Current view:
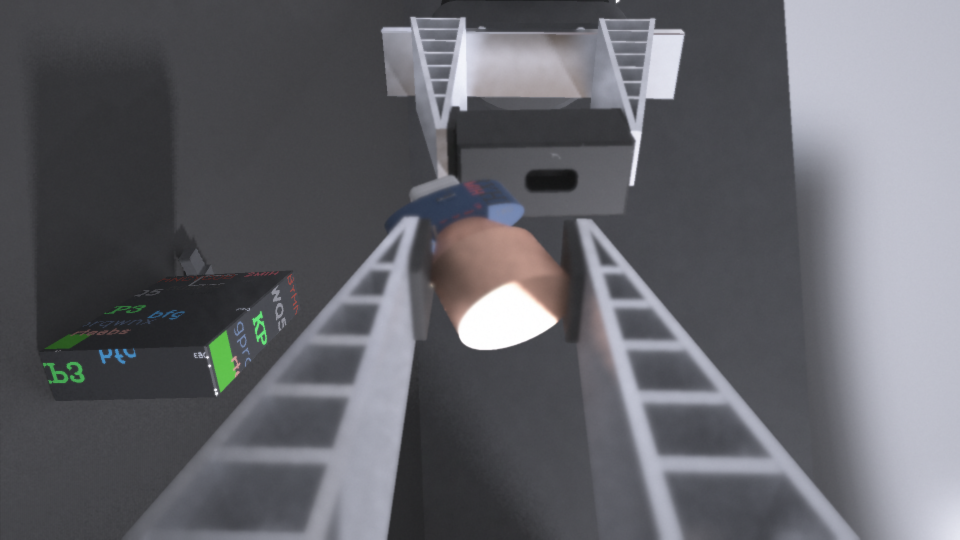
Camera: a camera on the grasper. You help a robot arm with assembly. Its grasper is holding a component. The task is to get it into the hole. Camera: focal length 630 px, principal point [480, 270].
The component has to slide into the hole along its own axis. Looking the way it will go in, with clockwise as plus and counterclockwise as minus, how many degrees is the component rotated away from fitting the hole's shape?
-11°
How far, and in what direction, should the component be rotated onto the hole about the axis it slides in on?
11 degrees clockwise
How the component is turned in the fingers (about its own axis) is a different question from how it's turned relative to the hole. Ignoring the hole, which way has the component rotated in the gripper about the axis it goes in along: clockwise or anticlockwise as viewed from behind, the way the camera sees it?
anticlockwise
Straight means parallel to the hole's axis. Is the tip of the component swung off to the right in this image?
No.
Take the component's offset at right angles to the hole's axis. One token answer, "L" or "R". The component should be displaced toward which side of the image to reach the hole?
R
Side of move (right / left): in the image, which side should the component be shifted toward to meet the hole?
Right
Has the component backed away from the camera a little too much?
No
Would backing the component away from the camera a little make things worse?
No
